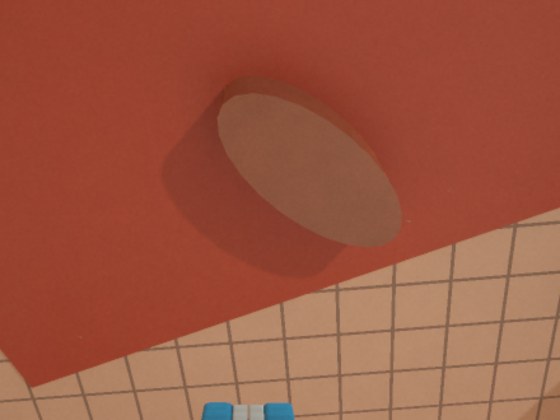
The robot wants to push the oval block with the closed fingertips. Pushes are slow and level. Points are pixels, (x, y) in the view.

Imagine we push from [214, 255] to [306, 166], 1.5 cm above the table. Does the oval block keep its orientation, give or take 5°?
Yes
